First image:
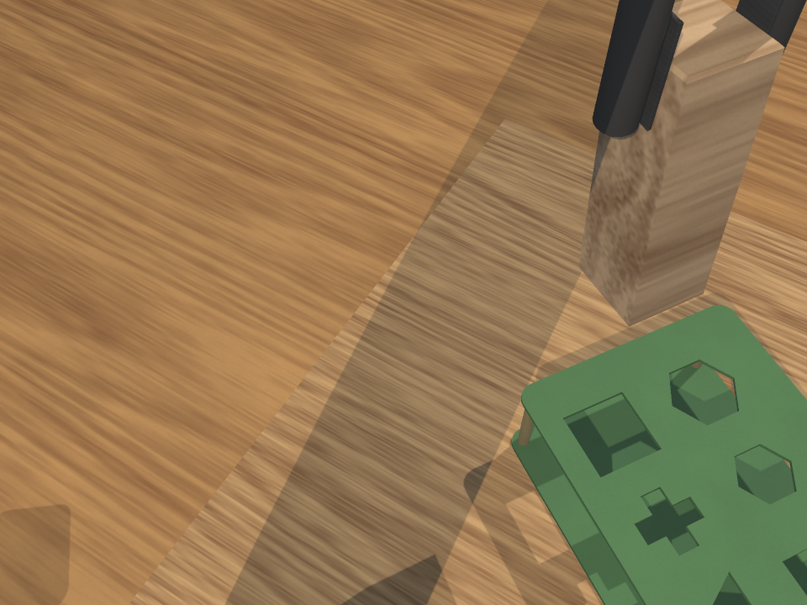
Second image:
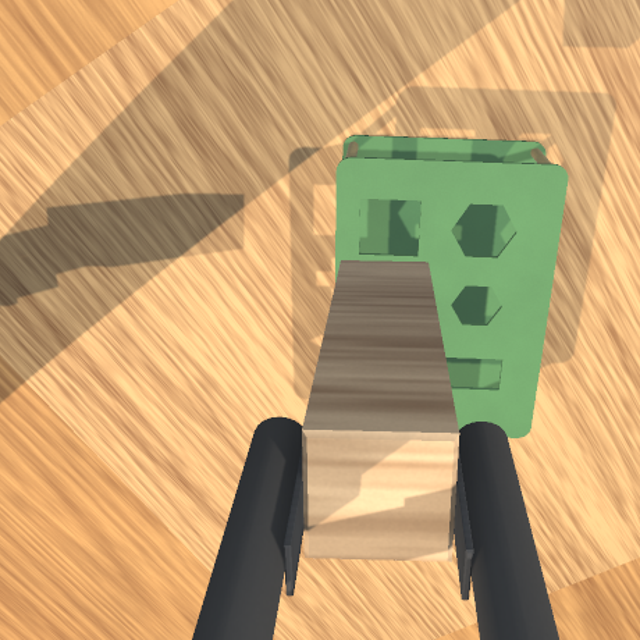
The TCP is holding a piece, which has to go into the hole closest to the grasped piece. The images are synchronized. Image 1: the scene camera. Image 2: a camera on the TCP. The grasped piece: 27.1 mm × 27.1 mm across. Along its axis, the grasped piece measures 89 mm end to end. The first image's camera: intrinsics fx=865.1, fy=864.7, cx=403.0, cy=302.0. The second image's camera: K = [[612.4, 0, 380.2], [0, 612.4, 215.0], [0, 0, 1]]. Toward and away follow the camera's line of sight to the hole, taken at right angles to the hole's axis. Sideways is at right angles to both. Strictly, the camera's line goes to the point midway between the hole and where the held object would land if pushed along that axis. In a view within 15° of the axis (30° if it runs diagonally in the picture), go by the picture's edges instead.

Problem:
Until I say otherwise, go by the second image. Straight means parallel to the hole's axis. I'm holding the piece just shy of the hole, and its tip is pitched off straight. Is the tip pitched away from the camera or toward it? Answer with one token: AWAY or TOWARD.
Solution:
AWAY
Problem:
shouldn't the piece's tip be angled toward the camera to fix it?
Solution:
yes
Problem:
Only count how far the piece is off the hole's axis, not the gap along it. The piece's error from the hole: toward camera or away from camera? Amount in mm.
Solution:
Toward camera, 11.2 mm.
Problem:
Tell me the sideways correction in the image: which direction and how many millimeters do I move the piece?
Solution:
Right, 1.9 mm
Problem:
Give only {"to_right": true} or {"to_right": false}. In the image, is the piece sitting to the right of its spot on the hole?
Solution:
{"to_right": false}
